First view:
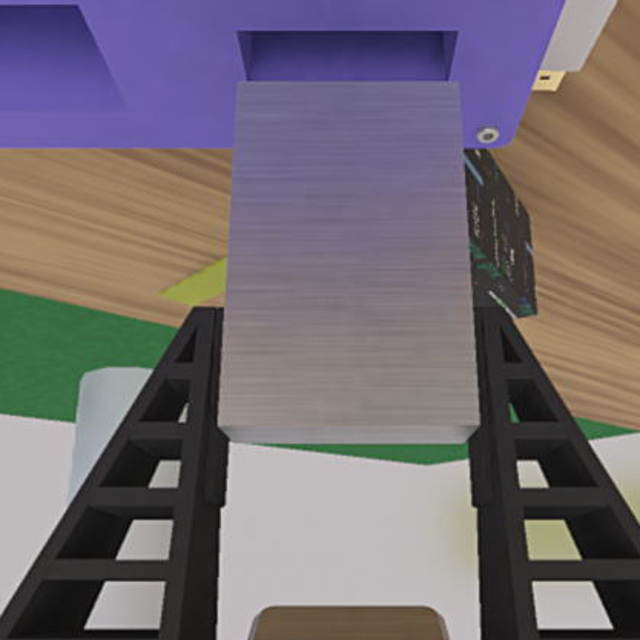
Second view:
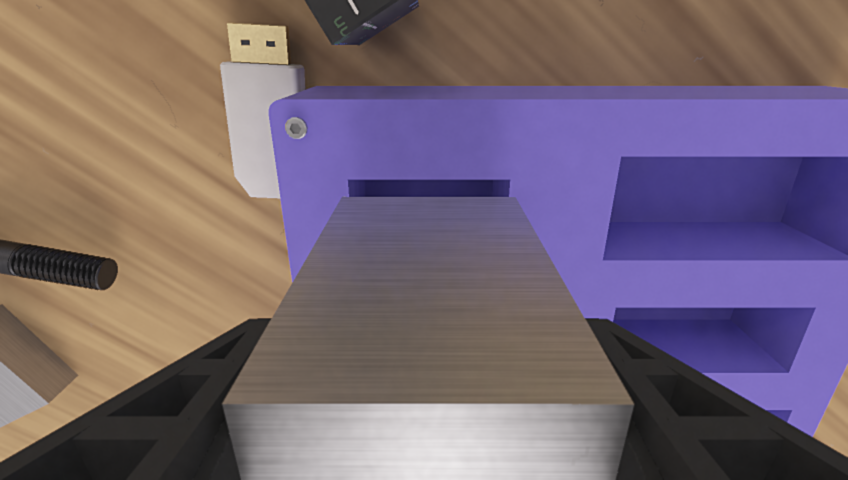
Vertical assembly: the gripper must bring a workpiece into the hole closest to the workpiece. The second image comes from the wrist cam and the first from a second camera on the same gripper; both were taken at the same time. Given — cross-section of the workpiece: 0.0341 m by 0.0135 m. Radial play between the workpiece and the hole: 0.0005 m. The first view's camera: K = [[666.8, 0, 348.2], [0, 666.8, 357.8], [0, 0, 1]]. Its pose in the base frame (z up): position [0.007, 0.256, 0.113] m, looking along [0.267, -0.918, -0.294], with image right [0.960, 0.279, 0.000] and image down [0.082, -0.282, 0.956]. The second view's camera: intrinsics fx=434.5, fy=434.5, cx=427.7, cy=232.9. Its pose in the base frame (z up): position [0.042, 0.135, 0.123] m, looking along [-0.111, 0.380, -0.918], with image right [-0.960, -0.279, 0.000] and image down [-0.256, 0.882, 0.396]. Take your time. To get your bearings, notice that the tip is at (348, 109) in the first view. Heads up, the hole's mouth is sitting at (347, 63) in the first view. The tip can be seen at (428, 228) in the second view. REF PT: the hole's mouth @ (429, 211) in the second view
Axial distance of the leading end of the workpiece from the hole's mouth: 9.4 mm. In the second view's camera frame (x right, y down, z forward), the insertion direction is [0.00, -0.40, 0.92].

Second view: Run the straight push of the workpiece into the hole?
Yes. It's lined up and straight, so guide it straight in.
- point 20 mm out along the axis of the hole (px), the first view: (347, 167)
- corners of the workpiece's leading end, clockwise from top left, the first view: (237, 81), (459, 80), (446, 134), (249, 135)
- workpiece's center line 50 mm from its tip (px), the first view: (348, 409)
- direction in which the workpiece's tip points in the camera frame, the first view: [0.00, -0.96, 0.29]
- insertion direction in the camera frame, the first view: [0.00, -0.96, 0.29]
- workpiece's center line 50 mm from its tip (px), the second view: (428, 428)
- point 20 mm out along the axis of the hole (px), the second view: (429, 249)
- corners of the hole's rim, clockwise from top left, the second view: (347, 179), (510, 179), (505, 240), (352, 240)
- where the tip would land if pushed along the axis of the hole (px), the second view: (428, 212)
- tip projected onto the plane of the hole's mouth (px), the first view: (348, 62)

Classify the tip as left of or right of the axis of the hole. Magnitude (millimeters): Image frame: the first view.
right, 0.1 mm
